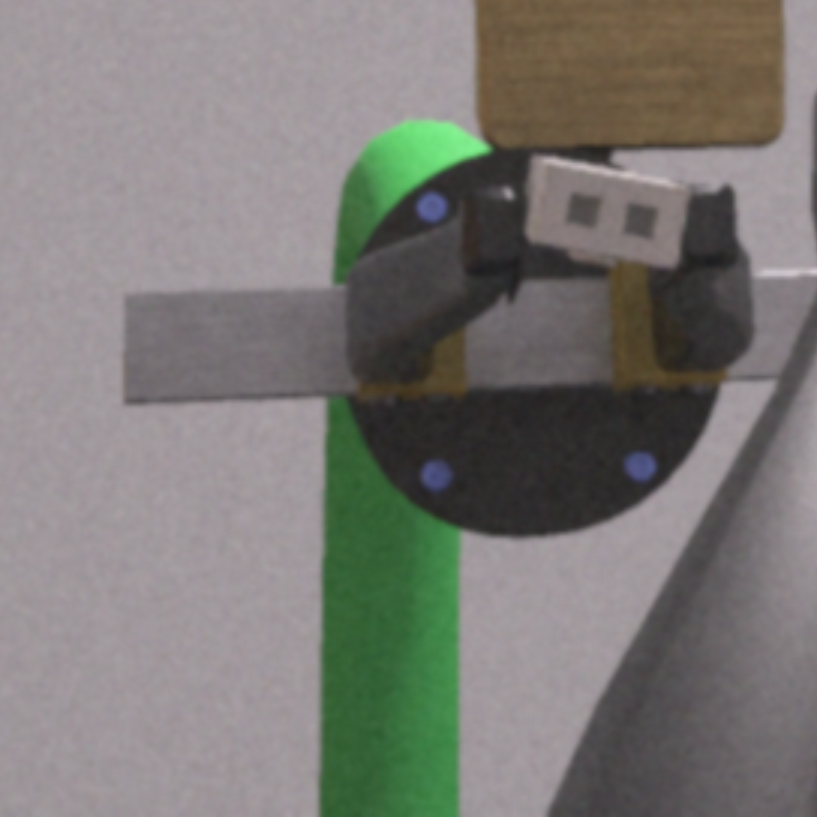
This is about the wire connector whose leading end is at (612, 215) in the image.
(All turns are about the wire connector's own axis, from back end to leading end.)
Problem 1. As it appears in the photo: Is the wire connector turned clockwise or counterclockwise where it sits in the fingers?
Clockwise
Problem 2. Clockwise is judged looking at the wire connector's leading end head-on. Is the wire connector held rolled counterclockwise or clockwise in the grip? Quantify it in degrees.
Clockwise, 12°
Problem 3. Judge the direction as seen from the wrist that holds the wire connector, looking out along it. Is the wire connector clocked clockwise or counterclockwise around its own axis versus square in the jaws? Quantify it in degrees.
Counterclockwise, 12°
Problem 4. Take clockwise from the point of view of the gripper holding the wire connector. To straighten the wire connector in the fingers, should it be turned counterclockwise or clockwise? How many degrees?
Clockwise, 12°
